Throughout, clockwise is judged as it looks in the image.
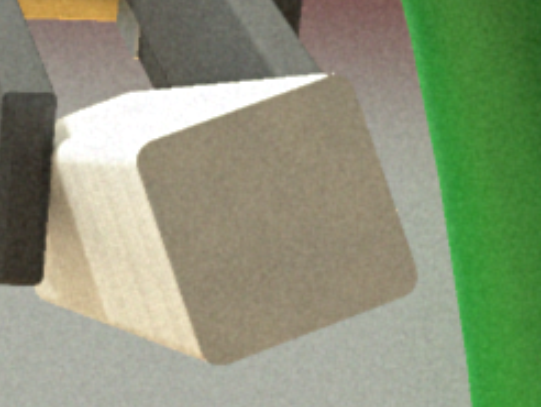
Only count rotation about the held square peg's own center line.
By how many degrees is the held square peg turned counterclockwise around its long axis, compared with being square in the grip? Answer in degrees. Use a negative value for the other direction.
21
